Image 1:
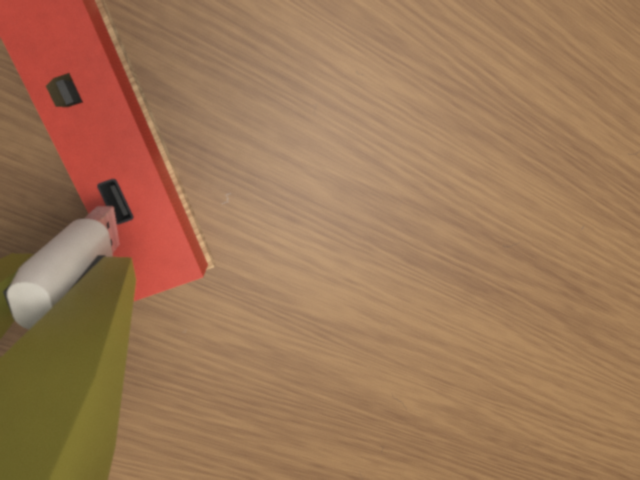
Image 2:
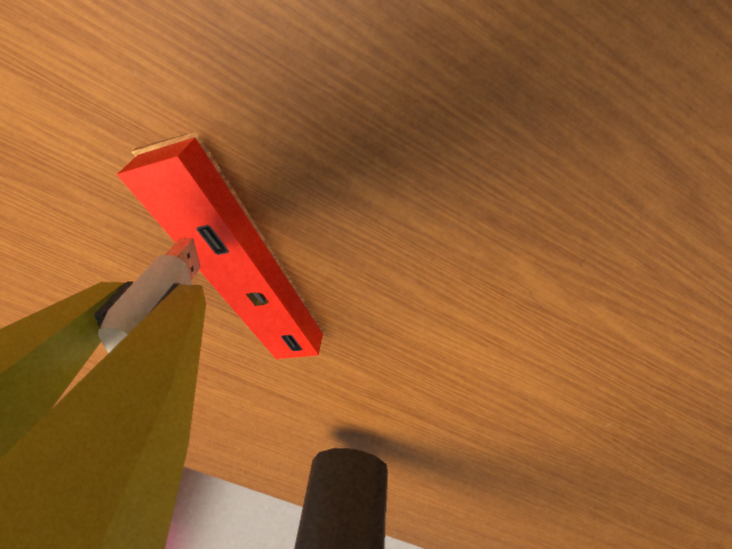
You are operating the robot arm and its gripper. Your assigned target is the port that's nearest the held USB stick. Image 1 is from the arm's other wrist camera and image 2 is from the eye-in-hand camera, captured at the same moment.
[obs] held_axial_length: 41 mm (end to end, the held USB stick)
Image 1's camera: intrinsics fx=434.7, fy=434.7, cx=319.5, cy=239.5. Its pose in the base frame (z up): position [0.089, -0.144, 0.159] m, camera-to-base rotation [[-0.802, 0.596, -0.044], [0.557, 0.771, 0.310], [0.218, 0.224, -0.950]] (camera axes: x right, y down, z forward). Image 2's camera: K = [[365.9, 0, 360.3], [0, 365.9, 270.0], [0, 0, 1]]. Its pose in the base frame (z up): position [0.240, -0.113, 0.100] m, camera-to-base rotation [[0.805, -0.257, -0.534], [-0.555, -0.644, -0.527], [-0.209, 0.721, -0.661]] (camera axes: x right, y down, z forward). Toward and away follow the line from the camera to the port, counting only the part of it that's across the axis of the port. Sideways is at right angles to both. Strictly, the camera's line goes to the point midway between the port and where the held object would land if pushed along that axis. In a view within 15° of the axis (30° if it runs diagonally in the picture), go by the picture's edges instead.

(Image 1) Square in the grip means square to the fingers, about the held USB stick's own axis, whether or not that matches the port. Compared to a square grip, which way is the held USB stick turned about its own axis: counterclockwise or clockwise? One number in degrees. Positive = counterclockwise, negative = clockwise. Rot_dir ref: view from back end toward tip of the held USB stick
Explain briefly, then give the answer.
Across its tip, its midline runs from (100, 225) to (116, 225)
Square in the fingers, that would run from (100, 225) to (116, 225)
So it's rolled about 0°
So: 0
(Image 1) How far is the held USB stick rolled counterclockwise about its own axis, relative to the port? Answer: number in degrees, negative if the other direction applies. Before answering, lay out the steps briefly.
Across its tip, its midline runs from (100, 225) to (116, 225)
Matched to the port, that would run from (101, 228) to (116, 223)
So it's rolled about 20° clockwise
So: -20
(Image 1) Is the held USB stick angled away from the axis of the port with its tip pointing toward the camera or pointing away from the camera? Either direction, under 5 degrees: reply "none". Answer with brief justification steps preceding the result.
If it were straight, the held USB stick would be seen about 23° from end-on
It's seen about 31° from end-on
Its back end leans 31 - 23 = 8° away from the camera, so its tip points toward the camera
So: Toward
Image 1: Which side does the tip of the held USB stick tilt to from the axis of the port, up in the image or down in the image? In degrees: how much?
7 degrees up
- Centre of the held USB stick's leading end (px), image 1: (108, 225)
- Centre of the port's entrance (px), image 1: (115, 201)
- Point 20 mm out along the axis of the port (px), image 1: (90, 215)
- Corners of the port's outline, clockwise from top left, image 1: (99, 185), (114, 180), (131, 217), (117, 222)
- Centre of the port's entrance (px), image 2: (213, 240)
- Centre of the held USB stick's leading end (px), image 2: (191, 252)
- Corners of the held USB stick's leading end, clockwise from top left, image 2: (180, 236), (193, 237), (201, 267), (188, 266)
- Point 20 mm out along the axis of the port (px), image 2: (189, 279)
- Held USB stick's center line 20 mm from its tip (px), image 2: (161, 289)
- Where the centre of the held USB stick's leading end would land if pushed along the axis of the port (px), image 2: (205, 230)
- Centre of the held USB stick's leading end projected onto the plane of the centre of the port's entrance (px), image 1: (122, 216)
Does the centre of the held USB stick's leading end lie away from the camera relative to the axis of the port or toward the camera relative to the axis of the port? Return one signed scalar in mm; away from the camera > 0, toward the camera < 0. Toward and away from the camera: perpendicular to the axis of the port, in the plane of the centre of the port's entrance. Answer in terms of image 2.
-3.0
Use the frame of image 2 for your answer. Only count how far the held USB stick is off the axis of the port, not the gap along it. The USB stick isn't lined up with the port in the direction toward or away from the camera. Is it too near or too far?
Too near
